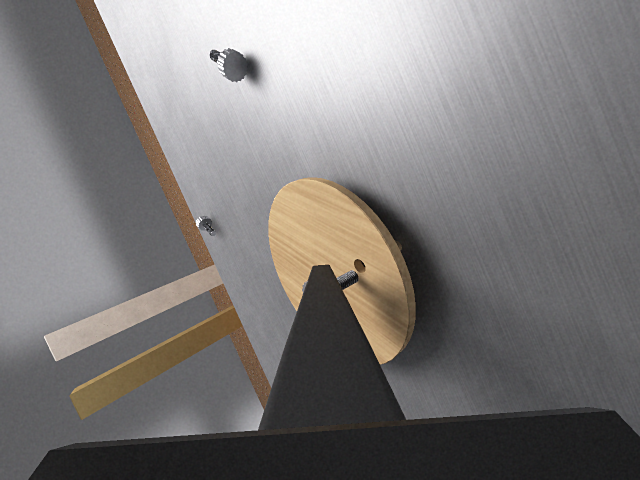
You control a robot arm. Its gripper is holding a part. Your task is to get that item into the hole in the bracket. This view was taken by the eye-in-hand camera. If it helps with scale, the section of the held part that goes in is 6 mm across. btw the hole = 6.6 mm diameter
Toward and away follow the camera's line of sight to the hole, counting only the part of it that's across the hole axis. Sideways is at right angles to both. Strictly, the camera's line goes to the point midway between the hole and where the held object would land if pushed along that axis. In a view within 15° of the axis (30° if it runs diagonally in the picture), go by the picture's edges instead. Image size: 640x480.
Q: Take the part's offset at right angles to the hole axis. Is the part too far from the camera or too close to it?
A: Too far from the camera, by 6.6 mm.
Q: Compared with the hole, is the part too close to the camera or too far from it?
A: Too far
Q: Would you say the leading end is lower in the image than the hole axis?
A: yes
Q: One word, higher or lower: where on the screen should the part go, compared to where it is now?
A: higher
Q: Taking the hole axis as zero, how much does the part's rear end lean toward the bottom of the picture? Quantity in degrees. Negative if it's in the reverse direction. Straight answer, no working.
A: -3
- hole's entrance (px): (359, 266)
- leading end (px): (354, 276)
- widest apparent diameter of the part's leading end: 13 px
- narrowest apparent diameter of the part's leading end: 8 px
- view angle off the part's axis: 52°
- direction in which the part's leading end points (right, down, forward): [0.76, -0.30, 0.57]
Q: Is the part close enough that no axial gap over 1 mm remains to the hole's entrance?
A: yes
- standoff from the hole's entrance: 0.3 mm
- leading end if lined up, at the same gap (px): (359, 266)
